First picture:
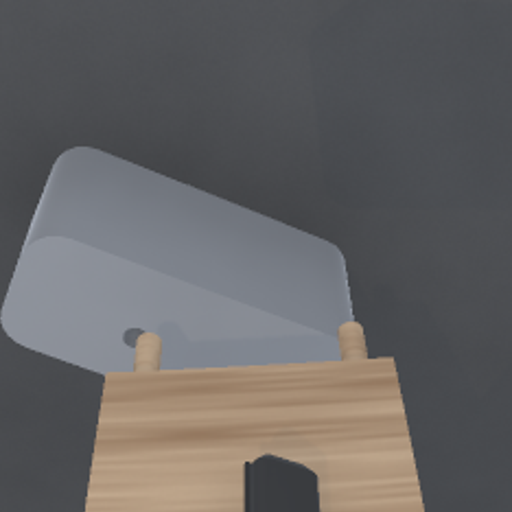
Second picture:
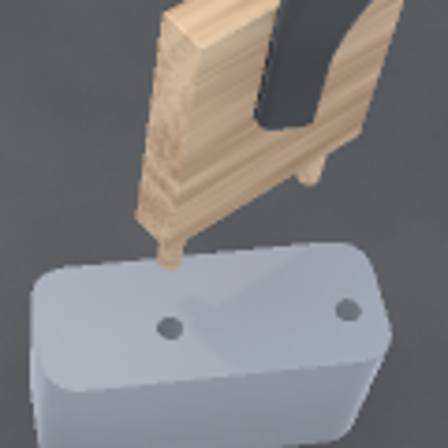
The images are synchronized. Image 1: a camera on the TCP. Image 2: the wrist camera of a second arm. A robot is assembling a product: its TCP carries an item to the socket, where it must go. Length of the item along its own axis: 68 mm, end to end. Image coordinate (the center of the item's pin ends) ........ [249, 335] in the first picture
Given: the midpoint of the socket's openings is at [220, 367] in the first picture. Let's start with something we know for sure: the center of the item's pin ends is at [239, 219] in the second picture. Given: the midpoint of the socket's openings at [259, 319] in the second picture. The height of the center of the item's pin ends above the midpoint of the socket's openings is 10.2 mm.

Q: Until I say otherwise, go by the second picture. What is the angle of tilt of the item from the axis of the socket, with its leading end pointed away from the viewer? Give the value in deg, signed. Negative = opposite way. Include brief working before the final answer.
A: Leading end at [239, 219]
20 mm back along its center line: [254, 156]
If it were straight, that would be at [254, 157]
The difference has a component of 1.1 px away from the viewer
At about 3.97 px/mm, that's 1.1 / 3.97 = 0.3 mm
Its rear end leans asin(0.3 / 20) = 1° that way, so its leading end points toward the viewer
Answer: -1
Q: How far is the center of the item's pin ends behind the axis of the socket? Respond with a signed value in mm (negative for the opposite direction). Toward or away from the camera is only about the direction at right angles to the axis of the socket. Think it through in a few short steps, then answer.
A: The second picture: leading end at [239, 219], socket at [259, 319]
The first picture: leading end at [249, 335], socket at [220, 367]
Let g be the gap along the axis, d the offset away from the second picture's camera, and s the offset to the right in the second picture
s ≈ -9.5 mm
In the second picture it looks 18.9 mm out along the axis: 0.56 g + 0.83 d + 0.02 s = 18.9
In the first picture it looks -6.3 mm out along the axis: 0.68 g - 0.5 d + 0.54 s = -6.3
Solving: g = 10.2 mm, d = 16.1 mm
Answer: +16.1
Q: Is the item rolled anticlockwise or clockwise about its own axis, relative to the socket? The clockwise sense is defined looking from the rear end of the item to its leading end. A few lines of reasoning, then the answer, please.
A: Across its leading end, its midline runs from [232, 212] to [246, 226]
Matched to the socket, that would run from [237, 210] to [241, 228]
So it's rolled about 29° anticlockwise
Answer: Anticlockwise
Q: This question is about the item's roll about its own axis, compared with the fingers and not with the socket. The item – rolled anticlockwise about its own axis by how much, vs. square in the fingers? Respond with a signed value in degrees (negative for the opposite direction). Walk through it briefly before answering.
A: Across its leading end, its midline runs from [232, 212] to [246, 226]
Square in the fingers, that would run from [237, 210] to [241, 228]
So it's rolled about 29° anticlockwise
Answer: +29
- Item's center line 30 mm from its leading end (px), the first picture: [252, 452]
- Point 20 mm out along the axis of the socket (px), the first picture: [218, 437]
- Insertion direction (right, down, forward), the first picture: [-0.01, -0.58, 0.82]
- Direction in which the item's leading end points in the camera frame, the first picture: [-0.02, -0.57, 0.82]
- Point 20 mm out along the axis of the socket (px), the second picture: [276, 264]
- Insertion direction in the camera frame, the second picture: [-0.01, 0.46, 0.89]
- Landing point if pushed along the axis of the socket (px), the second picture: [232, 248]
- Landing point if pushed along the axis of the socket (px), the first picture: [249, 302]
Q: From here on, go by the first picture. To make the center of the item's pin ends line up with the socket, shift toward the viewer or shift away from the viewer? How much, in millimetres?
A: Away, 17.9 mm
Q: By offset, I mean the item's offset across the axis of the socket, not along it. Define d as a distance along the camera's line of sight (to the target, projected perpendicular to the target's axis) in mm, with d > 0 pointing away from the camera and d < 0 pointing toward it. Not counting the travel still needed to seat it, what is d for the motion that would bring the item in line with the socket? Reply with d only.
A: 17.9
